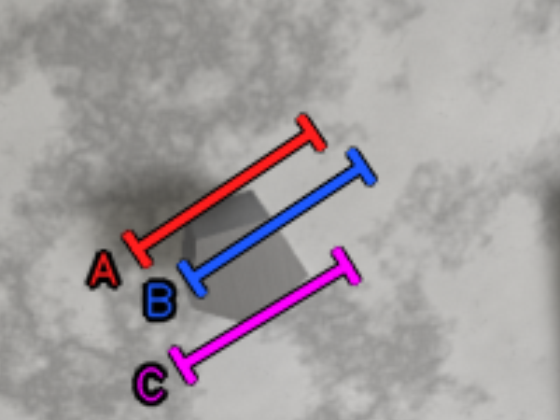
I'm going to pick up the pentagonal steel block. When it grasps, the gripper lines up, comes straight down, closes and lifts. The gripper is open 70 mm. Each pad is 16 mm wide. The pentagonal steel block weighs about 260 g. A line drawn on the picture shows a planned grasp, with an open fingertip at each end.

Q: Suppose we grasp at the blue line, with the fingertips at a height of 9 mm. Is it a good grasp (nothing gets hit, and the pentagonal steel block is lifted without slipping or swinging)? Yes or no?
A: No
